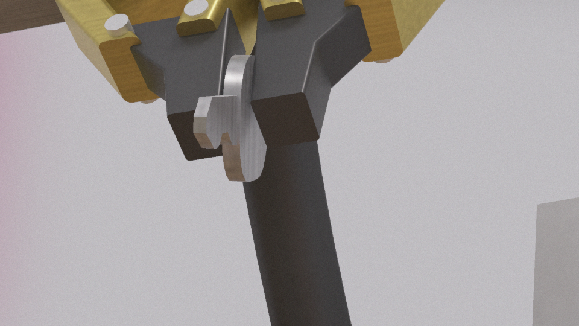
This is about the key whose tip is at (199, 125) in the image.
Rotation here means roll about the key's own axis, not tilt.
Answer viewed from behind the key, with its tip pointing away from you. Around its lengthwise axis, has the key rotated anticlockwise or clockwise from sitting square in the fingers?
anticlockwise

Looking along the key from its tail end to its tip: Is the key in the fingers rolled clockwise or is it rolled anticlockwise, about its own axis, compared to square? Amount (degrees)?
anticlockwise, 11 degrees

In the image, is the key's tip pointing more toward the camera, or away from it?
toward
